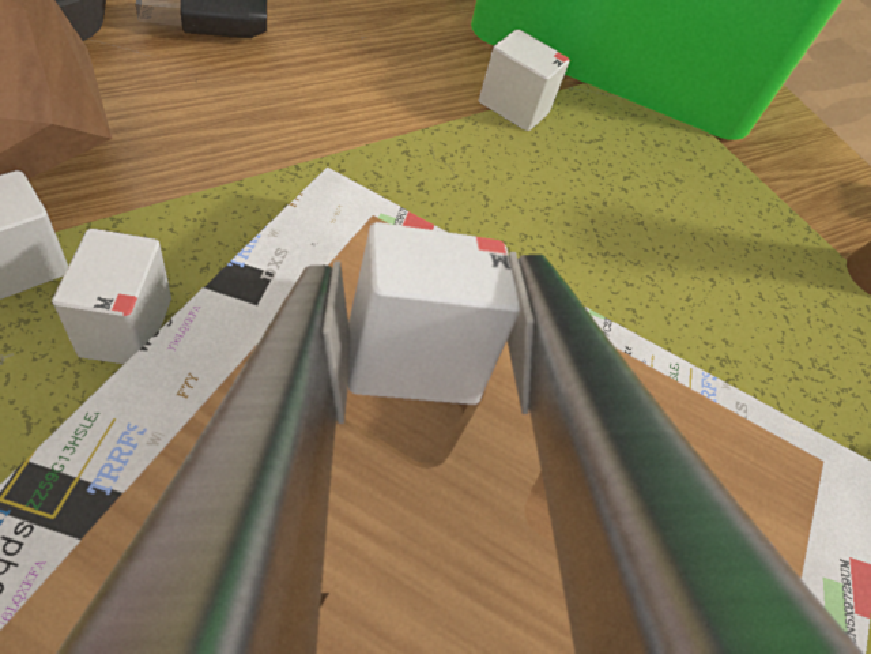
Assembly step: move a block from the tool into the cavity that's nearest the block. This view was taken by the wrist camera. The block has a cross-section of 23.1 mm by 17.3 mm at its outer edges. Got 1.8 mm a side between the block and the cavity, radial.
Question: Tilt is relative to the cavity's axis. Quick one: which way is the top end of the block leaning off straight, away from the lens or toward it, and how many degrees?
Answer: Away from the lens, 12°

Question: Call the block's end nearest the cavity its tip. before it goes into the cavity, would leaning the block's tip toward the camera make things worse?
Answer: yes

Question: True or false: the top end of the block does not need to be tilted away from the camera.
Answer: True

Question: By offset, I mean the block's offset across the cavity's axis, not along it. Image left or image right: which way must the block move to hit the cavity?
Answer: Image left

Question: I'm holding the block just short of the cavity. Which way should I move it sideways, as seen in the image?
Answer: Left.

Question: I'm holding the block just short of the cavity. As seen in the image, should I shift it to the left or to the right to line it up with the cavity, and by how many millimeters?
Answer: To the left, 1 mm

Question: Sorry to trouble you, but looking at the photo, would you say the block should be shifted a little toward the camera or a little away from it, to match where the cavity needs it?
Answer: away

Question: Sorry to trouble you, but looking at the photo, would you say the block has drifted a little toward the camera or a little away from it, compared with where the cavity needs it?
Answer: toward

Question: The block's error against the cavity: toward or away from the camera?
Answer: Toward

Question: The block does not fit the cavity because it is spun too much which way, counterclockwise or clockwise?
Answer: counterclockwise

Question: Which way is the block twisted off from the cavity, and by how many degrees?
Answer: Counterclockwise, 32°

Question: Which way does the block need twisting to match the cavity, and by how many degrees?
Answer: Clockwise, 32°
